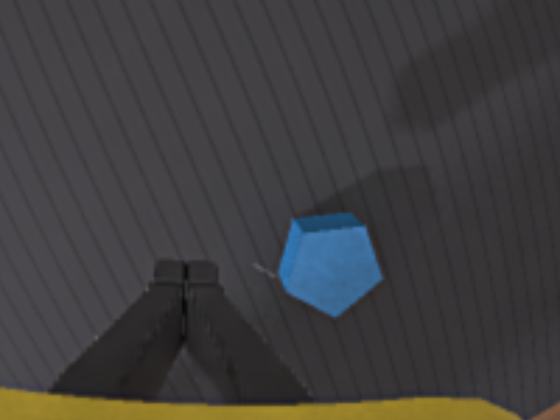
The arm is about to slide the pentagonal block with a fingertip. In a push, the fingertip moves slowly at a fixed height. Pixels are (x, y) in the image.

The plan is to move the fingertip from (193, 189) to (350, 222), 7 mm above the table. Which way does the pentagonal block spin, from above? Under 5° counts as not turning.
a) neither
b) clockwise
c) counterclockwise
b
